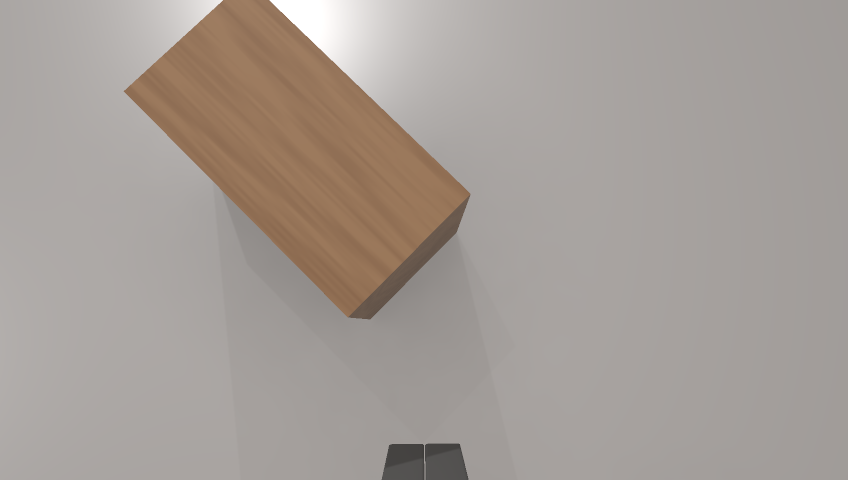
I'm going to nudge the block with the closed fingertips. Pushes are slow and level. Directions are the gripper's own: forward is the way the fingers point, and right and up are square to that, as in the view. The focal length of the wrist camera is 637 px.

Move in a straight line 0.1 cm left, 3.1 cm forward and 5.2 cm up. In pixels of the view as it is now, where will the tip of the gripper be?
(417, 171)

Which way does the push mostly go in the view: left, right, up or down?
up

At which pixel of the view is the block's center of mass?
(317, 173)

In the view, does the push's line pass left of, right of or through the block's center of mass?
Right of it

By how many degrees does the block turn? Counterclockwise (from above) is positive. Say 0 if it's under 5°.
26
